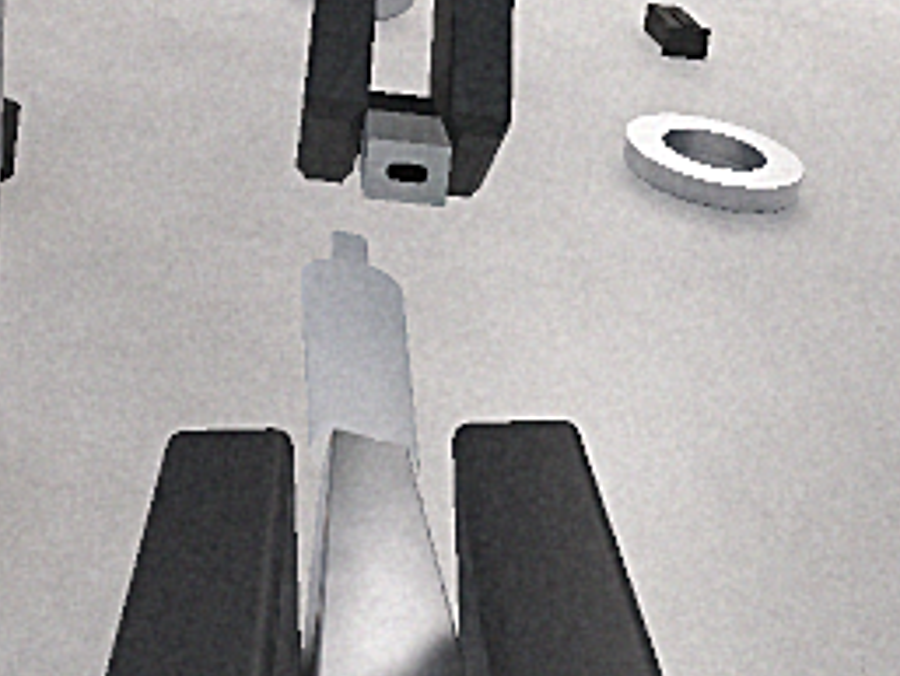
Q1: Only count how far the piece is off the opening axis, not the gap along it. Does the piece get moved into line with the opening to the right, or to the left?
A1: right
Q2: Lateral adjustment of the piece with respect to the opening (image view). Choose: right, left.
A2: Right
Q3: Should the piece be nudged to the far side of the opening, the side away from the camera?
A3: No
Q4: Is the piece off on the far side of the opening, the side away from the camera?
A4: Yes
